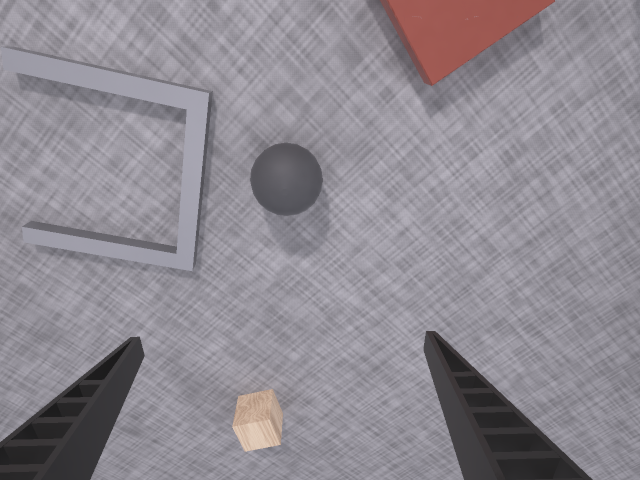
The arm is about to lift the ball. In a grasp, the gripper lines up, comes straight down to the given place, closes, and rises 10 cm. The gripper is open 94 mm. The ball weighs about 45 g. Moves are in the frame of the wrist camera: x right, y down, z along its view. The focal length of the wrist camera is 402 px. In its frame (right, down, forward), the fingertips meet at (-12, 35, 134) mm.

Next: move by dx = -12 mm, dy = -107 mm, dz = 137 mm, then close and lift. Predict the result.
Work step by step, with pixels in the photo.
Open fingertips: (214, 133) and (353, 131)
Their height above the table: 33 mm
Way in: clear.
Between the pads: nothing. They close 6 mm to the side of it.
Answer: The fingers miss it, and close on air.

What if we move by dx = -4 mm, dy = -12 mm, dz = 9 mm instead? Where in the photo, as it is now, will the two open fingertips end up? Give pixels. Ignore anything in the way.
(140, 304) and (405, 299)

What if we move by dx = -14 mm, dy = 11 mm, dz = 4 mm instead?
(106, 374) and (380, 368)
